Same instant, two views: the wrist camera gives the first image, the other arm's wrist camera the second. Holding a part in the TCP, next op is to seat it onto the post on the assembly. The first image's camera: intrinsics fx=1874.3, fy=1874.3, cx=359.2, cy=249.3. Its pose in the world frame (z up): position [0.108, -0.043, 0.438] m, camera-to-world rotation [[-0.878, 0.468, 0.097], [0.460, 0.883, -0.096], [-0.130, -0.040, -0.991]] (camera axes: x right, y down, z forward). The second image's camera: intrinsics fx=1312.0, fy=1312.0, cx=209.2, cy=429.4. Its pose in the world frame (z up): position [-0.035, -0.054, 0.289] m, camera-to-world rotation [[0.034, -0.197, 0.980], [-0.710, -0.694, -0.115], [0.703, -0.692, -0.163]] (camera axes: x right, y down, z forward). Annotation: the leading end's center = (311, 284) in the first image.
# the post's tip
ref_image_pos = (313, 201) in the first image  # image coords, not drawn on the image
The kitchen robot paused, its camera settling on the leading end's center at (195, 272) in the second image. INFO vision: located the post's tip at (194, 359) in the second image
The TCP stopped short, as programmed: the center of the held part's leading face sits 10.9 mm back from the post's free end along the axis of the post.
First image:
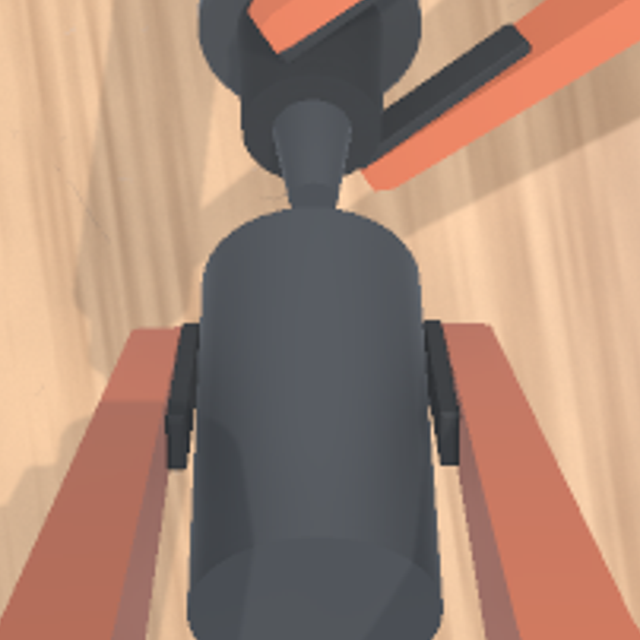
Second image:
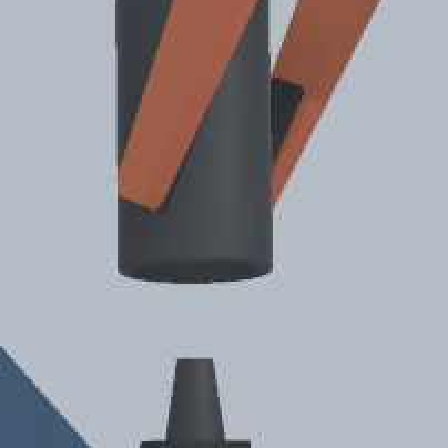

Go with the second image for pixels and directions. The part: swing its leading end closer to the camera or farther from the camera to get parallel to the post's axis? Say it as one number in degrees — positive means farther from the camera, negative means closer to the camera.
0

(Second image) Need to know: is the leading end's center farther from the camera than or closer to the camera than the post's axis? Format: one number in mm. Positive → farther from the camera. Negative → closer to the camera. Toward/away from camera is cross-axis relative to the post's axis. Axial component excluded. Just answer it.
+0.3
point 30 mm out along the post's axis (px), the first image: (318, 450)
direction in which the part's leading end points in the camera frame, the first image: [-0.03, -0.70, 0.71]
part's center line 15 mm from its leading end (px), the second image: (194, 152)
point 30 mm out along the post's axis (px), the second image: (193, 118)
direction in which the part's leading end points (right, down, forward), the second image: [0.01, 1.00, -0.04]
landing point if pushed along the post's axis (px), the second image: (196, 359)
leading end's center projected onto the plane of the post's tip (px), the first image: (309, 201)

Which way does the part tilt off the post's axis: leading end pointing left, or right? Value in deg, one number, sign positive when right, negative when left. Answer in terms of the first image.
0

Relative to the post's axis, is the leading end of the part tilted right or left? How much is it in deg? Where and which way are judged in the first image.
0 degrees
